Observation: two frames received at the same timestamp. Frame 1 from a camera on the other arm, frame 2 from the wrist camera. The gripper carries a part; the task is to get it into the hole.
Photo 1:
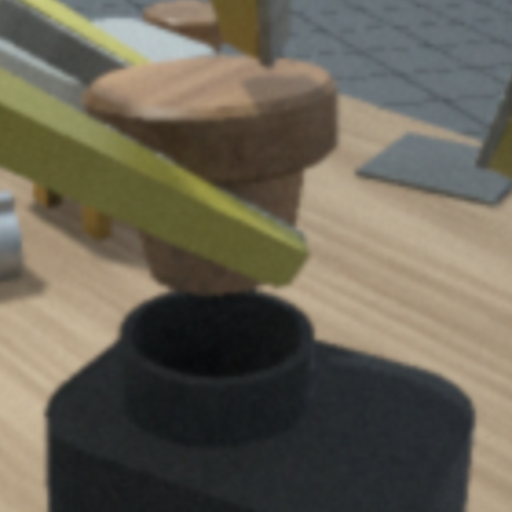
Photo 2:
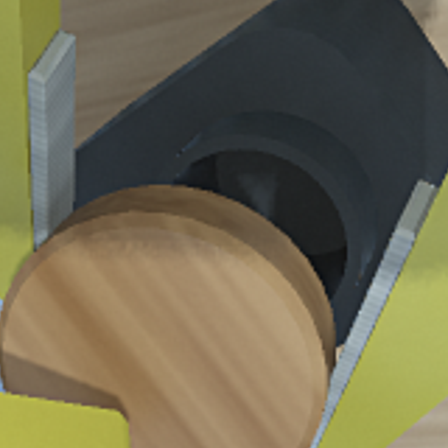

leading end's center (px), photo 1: x=219, y=265
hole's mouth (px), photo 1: x=217, y=331
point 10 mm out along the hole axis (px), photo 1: x=219, y=257
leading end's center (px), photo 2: x=208, y=273
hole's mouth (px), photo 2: x=248, y=243
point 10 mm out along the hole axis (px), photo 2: x=220, y=281
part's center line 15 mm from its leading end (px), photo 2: x=174, y=337
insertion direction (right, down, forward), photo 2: [0.39, -0.44, 0.81]
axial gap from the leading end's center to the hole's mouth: 9.7 mm
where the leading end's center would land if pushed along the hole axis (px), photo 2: x=235, y=237
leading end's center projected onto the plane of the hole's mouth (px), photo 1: x=218, y=337
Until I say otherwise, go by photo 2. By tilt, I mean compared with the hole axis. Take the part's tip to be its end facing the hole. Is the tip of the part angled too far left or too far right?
Too far left
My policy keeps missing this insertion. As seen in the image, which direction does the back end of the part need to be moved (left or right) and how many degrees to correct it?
Left, 6 degrees
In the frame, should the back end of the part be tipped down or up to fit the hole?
down
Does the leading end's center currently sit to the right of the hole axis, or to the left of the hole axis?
left
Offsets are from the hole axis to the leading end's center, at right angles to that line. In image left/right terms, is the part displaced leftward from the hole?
Yes
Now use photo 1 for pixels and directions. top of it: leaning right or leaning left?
left
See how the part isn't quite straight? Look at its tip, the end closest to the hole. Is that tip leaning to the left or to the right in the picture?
Right
